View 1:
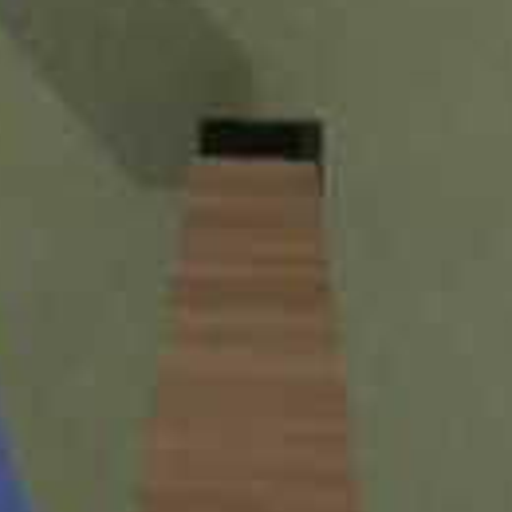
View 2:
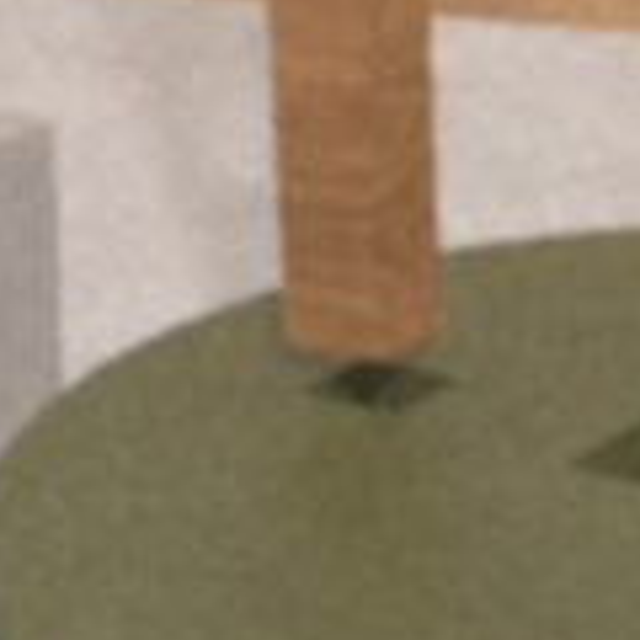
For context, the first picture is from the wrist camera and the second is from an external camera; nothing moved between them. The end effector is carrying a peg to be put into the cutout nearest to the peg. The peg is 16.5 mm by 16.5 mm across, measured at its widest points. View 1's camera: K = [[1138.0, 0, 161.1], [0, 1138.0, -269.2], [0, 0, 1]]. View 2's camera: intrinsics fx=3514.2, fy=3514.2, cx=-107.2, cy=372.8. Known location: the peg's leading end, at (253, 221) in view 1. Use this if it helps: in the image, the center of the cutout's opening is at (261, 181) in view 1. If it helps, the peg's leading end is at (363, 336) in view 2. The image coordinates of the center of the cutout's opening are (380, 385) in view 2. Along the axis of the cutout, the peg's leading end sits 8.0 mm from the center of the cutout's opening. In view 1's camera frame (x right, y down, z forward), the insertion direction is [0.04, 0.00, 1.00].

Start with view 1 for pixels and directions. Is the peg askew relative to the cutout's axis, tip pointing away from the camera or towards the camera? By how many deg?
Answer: Away, 0.6°
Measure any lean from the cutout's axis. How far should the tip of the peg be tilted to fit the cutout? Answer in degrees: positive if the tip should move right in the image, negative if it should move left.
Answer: -2.9°
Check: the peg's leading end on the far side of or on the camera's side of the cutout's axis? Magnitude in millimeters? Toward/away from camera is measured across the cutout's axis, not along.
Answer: Far side, 2 mm
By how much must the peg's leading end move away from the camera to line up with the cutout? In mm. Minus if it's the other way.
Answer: -2
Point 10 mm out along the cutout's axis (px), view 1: (265, 211)
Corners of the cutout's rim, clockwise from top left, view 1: (199, 118), (323, 120), (323, 244), (199, 242)
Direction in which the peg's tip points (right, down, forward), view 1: [0.09, 0.01, 1.00]
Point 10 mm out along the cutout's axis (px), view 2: (380, 321)
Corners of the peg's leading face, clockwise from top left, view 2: (284, 344), (349, 313), (442, 328), (379, 360)
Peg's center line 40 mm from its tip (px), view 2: (351, 69)
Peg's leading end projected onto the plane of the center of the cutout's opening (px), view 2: (364, 387)
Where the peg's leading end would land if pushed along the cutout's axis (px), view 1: (250, 197)
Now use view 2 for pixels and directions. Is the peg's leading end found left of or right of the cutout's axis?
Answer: Left
